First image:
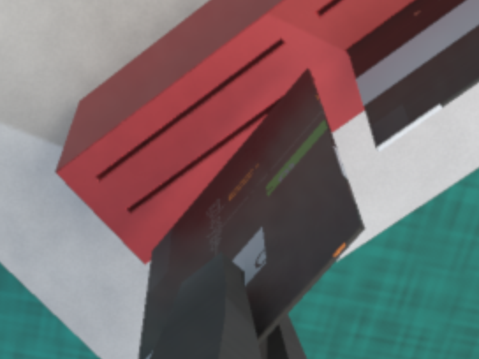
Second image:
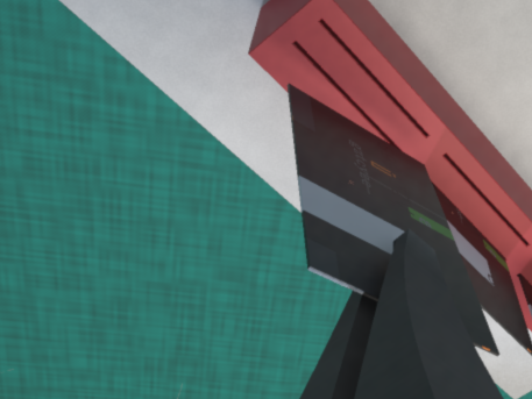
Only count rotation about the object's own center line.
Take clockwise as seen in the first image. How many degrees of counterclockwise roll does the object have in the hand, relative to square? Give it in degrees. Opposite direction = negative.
7
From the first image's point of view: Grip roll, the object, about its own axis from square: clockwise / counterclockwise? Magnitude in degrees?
7° counterclockwise
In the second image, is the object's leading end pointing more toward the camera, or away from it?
away
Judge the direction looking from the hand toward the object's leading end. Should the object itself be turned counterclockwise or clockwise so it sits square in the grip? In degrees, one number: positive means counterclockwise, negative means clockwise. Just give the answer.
-7
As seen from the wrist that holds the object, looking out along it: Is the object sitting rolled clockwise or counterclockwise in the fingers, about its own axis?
counterclockwise
